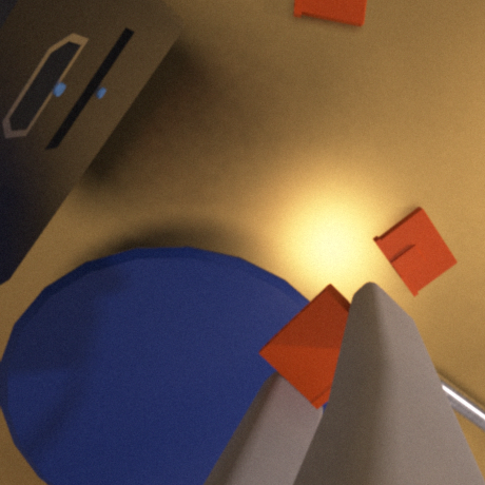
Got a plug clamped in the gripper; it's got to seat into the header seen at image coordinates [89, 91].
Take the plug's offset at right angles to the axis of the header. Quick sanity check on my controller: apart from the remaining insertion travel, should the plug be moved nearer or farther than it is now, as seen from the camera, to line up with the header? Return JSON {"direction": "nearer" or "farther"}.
{"direction": "nearer"}

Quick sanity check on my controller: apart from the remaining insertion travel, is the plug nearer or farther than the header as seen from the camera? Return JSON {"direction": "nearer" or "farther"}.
{"direction": "farther"}

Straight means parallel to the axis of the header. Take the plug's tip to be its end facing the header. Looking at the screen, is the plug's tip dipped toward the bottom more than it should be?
No

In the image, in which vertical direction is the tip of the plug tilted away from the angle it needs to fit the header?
Up

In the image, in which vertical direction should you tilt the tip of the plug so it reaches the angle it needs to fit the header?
Down

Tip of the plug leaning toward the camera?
No

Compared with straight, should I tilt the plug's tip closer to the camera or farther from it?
Closer to the camera.

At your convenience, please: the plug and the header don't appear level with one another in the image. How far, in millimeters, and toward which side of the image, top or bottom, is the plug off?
Toward the bottom, 10.4 mm
